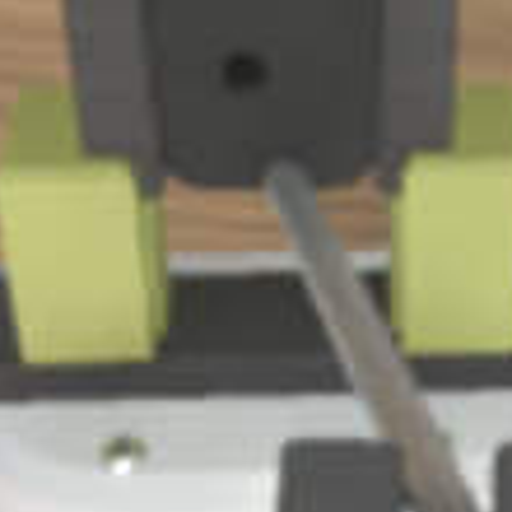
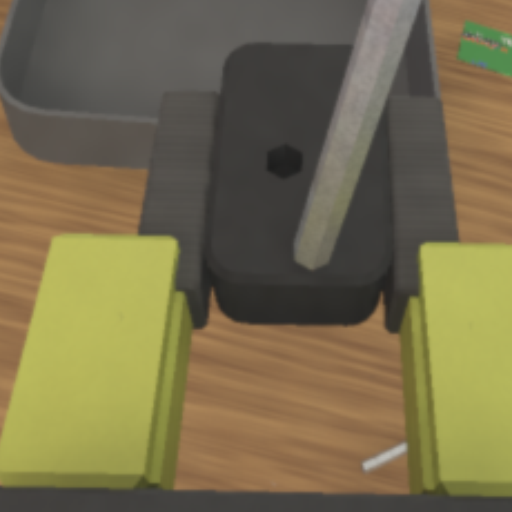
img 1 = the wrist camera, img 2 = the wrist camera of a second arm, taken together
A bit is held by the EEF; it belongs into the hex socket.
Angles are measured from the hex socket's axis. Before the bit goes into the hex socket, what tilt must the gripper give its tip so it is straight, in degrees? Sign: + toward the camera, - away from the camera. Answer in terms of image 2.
-16.5°
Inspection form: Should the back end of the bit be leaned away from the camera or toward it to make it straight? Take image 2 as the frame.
The back end should be leaned 16.5° toward the camera.
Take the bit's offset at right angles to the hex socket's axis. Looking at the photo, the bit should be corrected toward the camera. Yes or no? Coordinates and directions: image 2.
No
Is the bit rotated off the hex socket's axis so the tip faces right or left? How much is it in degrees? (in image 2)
Left, 10.5°
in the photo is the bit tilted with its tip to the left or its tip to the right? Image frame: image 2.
left
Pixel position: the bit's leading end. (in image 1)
[283, 178]
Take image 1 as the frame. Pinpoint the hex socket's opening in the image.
[243, 72]
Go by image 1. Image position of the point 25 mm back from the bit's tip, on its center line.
[328, 271]
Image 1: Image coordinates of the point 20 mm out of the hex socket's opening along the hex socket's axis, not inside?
[238, 194]
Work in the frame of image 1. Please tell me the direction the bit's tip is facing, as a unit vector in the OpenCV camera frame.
[-0.26, -0.41, 0.87]
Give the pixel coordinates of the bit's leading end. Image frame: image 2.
[310, 255]
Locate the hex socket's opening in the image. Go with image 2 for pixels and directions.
[284, 161]
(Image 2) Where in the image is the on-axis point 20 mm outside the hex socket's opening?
[283, 69]
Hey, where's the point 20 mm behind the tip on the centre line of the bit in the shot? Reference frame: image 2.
[351, 129]
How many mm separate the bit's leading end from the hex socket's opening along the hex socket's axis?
0.9 mm
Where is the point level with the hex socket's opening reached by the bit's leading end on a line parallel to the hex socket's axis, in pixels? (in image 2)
[310, 258]
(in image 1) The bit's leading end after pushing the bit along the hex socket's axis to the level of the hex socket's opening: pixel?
[283, 173]
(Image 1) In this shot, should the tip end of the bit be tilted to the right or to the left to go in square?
It should be tilted to the right.
